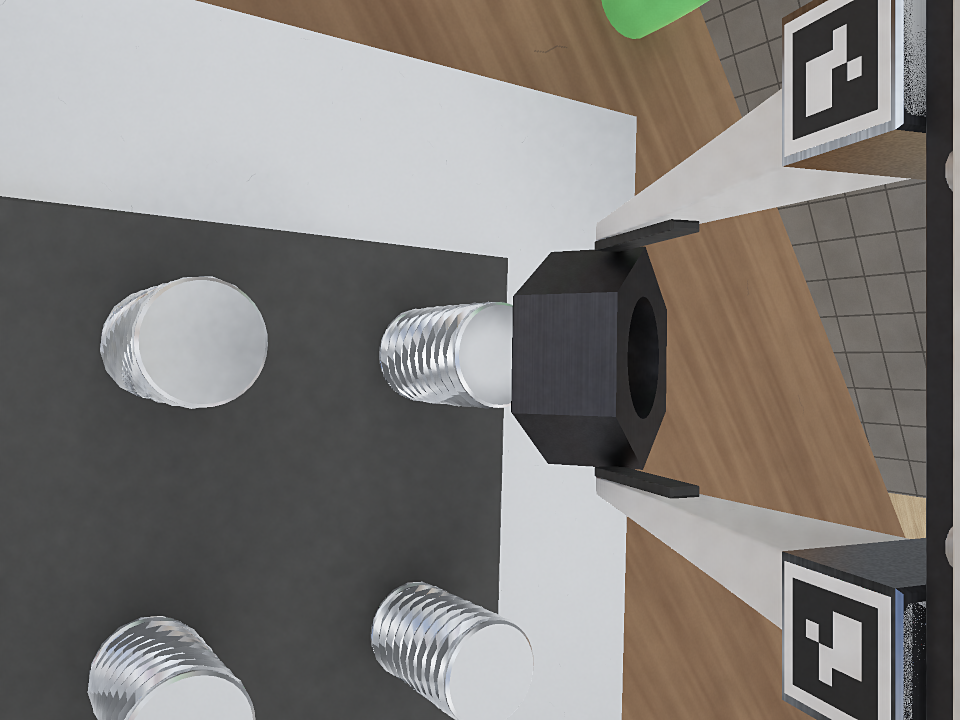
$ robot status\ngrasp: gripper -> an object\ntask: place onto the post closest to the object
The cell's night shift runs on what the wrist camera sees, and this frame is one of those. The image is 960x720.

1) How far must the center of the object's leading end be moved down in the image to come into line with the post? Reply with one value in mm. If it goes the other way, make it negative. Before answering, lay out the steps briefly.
Leading end at (548, 357), post at (501, 354)
Gap along the axis ≈ 10.5 mm
Pushed straight on, it lands at (518, 357)
Its miss has a component of 2.7 px down in the image
Scale that way ≈ 4.57 px/mm
Offset = 2.7 / 4.57 = 0.6 mm
So: -0.6

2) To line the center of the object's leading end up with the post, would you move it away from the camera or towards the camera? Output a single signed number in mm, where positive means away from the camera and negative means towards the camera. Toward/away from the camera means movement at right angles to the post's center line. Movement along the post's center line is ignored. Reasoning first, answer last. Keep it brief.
Leading end at (548, 357), post at (501, 354)
Gap along the axis ≈ 10.5 mm
Pushed straight on, it lands at (518, 357)
Its miss has a component of 17.3 px away from the camera
Scale that way ≈ 3.74 px/mm
Offset = 17.3 / 3.74 = 4.6 mm
So: -4.6

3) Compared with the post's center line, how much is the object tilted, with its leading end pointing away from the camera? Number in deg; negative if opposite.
-31

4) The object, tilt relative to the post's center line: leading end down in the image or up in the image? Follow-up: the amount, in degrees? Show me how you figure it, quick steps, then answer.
Leading end at (548, 357)
20 mm back along its center line: (642, 357)
If it were straight, that would be at (613, 357)
The difference has a component of 0.5 px down in the image
At about 5.16 px/mm, that's 0.5 / 5.16 = 0.1 mm
Its rear end leans asin(0.1 / 20) = 0° that way
So: 0 degrees
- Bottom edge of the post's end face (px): (501, 404)
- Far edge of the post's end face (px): (541, 354)
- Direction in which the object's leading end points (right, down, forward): [-0.90, 0.00, 0.44]
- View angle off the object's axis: 69 degrees
